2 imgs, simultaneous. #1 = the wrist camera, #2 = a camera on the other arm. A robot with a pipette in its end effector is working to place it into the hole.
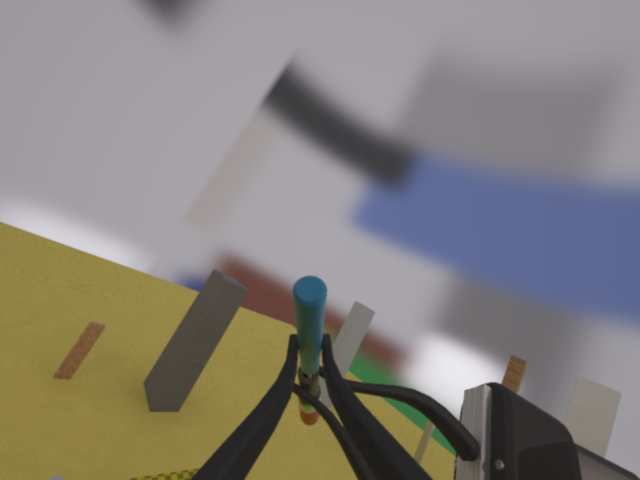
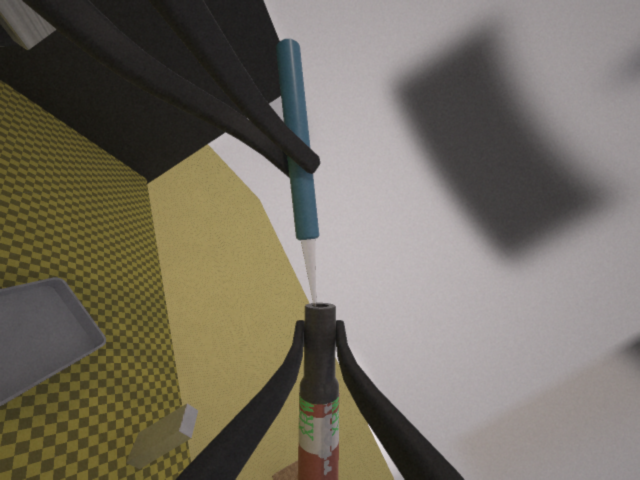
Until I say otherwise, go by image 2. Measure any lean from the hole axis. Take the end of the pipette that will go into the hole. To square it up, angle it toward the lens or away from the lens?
Toward the lens
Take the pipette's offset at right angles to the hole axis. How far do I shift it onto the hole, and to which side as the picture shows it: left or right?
2.3 mm to the right
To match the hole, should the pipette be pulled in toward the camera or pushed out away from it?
Pushed out
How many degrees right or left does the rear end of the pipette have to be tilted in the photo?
6.7° right.
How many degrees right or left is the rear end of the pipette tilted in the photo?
6.7° left.
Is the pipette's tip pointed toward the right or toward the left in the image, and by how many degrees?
Toward the right, 6.7°
